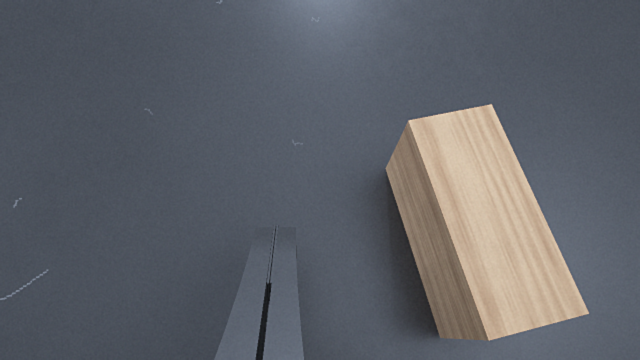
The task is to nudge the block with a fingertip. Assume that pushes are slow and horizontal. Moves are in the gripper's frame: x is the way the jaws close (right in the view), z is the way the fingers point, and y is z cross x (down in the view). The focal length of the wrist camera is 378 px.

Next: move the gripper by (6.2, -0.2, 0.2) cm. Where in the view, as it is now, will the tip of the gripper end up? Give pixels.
(461, 222)

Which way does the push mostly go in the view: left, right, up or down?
right

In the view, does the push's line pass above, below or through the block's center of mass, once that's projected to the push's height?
Through it

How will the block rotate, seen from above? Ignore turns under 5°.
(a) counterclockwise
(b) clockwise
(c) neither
c

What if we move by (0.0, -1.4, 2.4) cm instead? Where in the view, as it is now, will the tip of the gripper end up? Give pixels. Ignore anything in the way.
(279, 165)

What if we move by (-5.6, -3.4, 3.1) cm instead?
(119, 106)

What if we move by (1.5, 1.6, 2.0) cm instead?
(318, 236)
